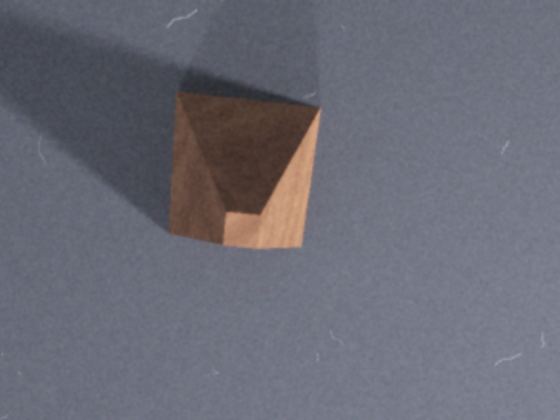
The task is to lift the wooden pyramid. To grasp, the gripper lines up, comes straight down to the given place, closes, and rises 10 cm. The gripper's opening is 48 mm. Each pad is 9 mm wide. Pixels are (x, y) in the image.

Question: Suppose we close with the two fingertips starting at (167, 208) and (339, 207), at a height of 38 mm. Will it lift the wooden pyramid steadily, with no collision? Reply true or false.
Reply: true
